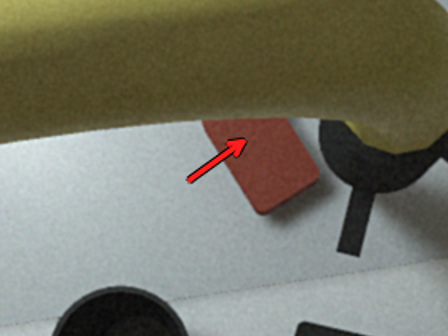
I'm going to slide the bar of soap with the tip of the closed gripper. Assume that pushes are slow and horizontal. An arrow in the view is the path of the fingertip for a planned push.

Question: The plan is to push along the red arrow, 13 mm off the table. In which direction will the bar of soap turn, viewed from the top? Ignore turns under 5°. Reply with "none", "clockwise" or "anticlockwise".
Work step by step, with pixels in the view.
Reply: The push goes from (189, 179) to (243, 141).
In the view, it goes mostly right.
The center of mass is at (260, 149).
The push's line passes above the center of mass.
Pushing right, above the center of mass, turns it clockwise.
Answer: clockwise
